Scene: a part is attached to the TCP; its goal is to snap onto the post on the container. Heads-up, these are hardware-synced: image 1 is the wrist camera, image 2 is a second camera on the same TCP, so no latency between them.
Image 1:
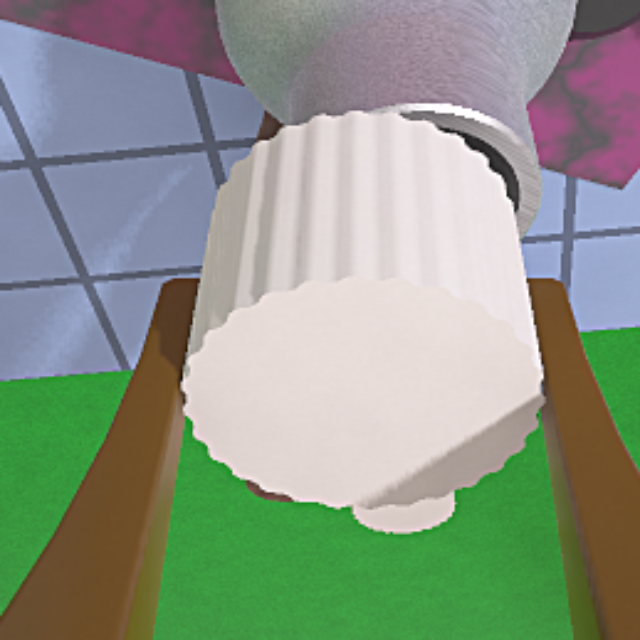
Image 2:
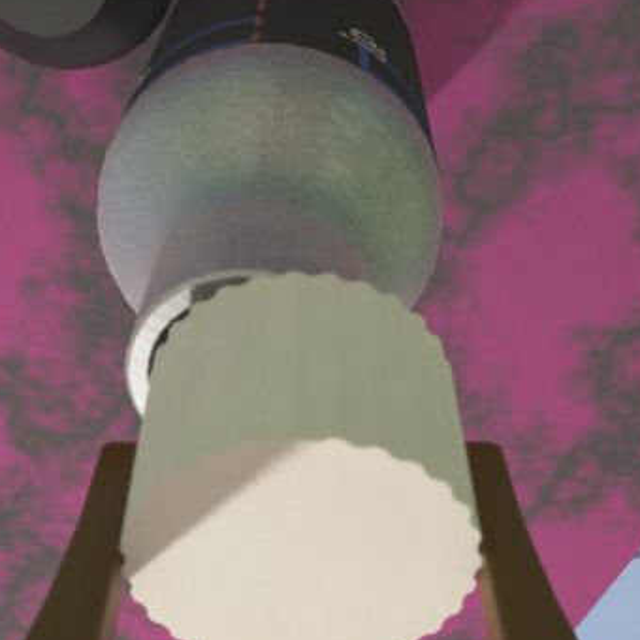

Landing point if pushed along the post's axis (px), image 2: [302, 377]
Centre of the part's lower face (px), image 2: [301, 395]
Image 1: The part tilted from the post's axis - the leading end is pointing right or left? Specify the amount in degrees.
Right, 1°
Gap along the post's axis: 4 mm
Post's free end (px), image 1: [414, 205]
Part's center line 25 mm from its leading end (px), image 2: [301, 553]
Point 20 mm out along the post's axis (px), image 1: [426, 331]
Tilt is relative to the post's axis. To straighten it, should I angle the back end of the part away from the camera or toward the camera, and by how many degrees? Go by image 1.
Away from the camera, 5 degrees
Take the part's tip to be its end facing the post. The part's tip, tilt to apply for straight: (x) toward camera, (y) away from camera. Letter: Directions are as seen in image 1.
x
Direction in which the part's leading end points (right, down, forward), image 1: [0.00, -0.64, 0.77]
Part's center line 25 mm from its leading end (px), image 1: [363, 392]
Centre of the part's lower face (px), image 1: [363, 234]
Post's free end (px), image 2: [250, 382]
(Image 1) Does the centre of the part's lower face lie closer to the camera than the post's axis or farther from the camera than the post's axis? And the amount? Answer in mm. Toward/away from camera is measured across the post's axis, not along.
0 mm
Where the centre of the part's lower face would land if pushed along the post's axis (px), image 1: [362, 211]
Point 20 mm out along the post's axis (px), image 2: [237, 486]
